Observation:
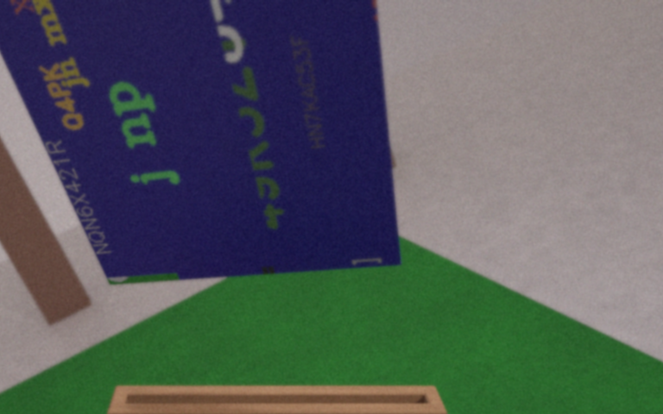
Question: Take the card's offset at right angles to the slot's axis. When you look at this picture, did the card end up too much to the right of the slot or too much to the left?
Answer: left
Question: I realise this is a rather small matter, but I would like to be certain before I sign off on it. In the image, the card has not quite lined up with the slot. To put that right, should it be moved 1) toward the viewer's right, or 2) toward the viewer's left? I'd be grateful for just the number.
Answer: 1
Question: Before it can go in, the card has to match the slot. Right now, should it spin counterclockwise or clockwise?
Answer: counterclockwise
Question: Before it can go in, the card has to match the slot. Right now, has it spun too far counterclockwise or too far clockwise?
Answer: clockwise
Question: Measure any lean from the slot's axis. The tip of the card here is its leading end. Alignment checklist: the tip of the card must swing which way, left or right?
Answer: left
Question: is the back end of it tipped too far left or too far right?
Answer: left
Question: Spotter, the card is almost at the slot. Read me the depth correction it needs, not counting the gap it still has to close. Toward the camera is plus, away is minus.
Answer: +5.4 mm
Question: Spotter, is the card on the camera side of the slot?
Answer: No
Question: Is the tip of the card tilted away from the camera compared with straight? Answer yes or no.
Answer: yes
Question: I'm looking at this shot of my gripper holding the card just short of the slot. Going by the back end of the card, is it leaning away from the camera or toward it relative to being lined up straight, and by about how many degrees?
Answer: Toward the camera, 15.2°
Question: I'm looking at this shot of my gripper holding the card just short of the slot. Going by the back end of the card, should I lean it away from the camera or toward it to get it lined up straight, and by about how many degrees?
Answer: Away from the camera, 15.2°
